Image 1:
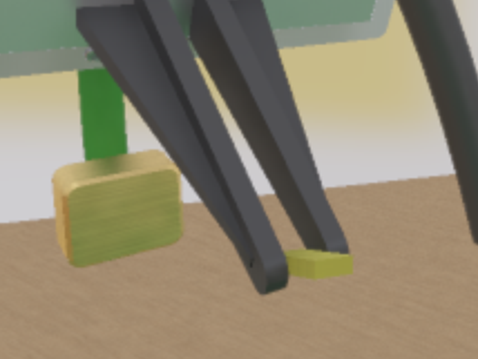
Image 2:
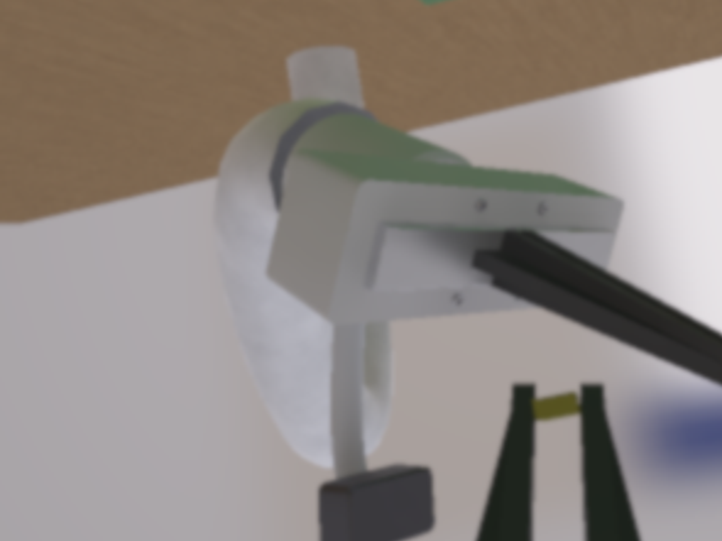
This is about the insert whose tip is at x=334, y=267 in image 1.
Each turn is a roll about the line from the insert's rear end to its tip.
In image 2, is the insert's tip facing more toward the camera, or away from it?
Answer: Away
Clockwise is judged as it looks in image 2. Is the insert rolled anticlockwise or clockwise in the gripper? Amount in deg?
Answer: 11° anticlockwise
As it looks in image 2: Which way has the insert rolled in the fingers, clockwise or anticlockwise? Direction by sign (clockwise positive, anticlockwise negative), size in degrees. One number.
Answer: -11
